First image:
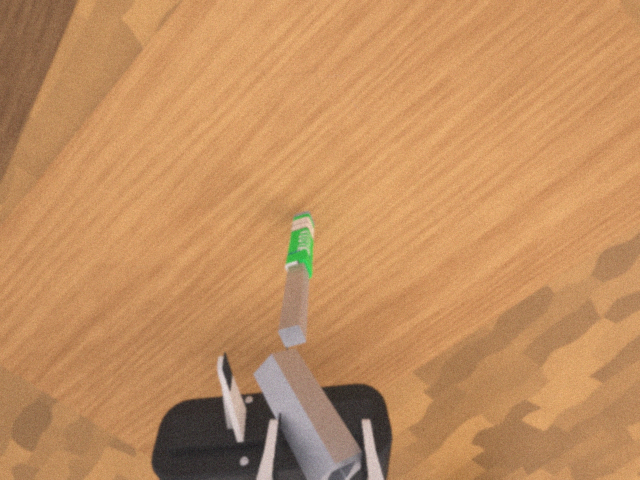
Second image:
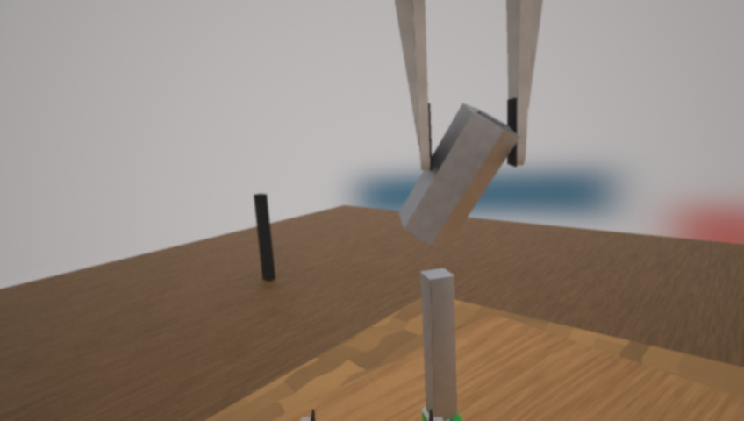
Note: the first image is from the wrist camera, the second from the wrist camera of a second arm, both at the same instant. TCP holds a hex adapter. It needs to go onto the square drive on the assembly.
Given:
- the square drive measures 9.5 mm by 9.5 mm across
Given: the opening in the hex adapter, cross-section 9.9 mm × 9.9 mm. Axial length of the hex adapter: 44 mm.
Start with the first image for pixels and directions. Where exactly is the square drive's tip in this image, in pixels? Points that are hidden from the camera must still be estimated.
[292, 336]

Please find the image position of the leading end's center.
[277, 367]

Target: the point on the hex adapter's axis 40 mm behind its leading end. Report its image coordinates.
[332, 462]

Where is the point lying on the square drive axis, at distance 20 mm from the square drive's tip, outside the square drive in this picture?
[288, 370]

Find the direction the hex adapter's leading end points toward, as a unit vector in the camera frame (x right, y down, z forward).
[-0.50, -0.53, 0.68]

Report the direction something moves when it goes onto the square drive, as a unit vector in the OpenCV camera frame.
[0.00, -0.41, 0.91]

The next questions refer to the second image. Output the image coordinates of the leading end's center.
[423, 230]

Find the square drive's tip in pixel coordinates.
[436, 273]

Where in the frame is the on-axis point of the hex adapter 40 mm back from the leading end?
[484, 130]

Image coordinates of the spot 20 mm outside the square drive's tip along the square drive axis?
[435, 219]

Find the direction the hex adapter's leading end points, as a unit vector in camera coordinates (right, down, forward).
[-0.44, 0.81, 0.39]

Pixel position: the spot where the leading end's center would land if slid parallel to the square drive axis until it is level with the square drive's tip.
[424, 275]

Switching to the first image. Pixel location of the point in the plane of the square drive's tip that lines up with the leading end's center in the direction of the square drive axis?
[281, 339]

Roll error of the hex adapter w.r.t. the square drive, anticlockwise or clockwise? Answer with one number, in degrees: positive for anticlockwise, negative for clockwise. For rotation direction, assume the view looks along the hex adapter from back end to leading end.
-34.4

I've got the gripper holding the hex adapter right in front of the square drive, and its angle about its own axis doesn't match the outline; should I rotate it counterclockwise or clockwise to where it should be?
Rotate it 34.4° counterclockwise.

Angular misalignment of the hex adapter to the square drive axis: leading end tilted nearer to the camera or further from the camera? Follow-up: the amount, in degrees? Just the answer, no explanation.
Nearer, 9.2°

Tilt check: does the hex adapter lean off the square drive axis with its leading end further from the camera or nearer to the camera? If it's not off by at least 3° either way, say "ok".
Nearer

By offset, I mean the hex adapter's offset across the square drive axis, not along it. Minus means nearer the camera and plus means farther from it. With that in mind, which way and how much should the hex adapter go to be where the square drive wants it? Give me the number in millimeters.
-2 mm

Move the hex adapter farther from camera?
No

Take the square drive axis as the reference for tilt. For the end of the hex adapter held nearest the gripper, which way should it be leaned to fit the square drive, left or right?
left

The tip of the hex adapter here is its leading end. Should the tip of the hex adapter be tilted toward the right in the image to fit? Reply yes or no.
yes

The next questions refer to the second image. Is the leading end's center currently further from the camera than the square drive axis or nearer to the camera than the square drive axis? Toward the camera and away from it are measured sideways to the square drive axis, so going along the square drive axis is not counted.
Nearer

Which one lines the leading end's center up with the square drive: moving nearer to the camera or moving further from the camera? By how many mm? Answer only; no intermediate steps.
Further, 2 mm
